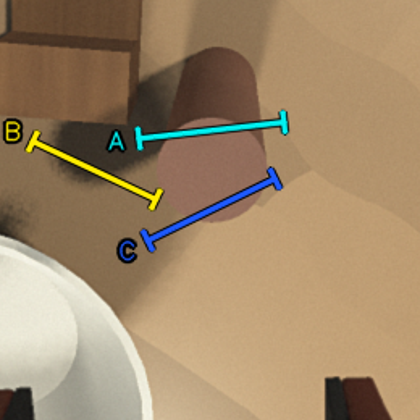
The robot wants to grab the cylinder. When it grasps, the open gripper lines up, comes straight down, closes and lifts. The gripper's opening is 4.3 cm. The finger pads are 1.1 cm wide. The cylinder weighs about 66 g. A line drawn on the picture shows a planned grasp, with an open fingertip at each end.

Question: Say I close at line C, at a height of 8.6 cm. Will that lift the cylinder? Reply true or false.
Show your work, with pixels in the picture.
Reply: Open fingertips: (147, 240) and (274, 178)
Way in: clear.
The fingers overlap it by 1.8 cm from their tips.
They only catch its edge, so the first finger pushes it aside.
Answer: false
